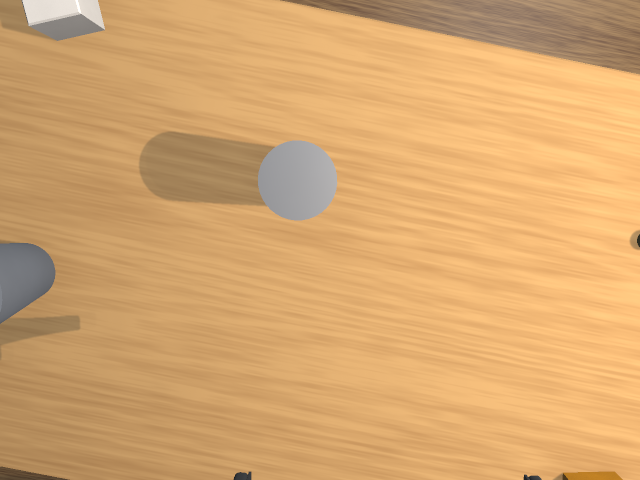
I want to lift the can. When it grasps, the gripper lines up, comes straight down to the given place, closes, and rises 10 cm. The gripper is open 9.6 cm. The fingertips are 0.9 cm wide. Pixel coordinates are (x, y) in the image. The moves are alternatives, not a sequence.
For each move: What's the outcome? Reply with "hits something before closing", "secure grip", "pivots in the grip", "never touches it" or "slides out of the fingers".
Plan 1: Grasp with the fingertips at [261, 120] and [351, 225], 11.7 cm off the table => secure grip
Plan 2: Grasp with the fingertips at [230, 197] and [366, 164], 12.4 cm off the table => secure grip
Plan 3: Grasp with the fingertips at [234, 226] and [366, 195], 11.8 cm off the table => slides out of the fingers
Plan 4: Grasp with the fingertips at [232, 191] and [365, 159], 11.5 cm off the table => secure grip
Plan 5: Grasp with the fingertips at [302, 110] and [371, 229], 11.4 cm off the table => slides out of the fingers
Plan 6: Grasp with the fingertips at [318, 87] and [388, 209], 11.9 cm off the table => never touches it
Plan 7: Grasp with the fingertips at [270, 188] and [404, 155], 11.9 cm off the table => hits something before closing
